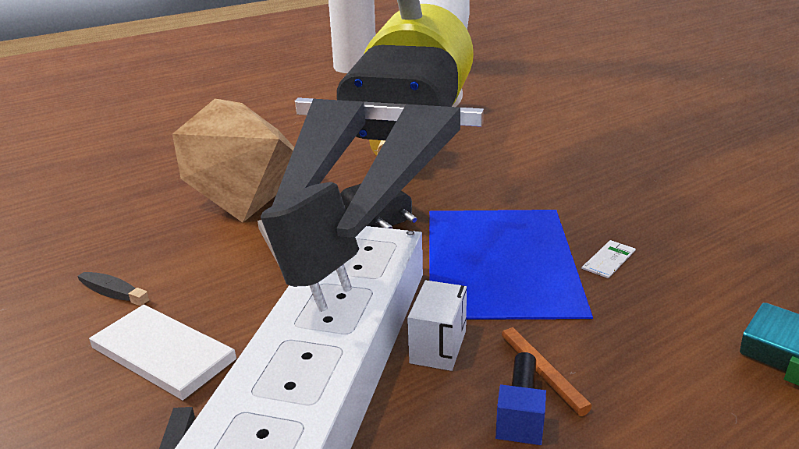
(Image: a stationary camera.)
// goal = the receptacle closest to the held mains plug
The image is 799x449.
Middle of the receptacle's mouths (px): (334, 307)
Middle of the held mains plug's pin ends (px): (336, 299)
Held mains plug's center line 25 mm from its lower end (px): (318, 251)
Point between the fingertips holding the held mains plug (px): (309, 229)
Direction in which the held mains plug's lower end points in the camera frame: [0.29, 0.91, 0.28]
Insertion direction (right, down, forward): [0.03, 0.86, 0.51]
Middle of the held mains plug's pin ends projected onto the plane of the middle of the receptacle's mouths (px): (338, 320)
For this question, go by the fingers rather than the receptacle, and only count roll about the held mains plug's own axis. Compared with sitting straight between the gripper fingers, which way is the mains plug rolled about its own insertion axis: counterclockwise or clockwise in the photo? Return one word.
clockwise
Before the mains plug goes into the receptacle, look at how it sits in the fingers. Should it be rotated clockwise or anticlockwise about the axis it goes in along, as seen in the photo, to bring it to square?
It should be rotated anticlockwise.
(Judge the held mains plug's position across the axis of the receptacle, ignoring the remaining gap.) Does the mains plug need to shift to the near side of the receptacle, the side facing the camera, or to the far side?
far
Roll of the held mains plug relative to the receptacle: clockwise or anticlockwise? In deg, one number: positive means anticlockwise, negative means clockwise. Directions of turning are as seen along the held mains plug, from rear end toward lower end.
-16
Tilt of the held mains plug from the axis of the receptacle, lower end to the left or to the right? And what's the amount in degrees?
13° right
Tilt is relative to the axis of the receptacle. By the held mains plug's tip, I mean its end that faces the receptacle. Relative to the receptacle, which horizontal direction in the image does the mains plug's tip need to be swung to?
Left
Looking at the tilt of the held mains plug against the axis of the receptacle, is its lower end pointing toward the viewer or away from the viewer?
Toward
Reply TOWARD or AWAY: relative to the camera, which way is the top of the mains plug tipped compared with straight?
AWAY
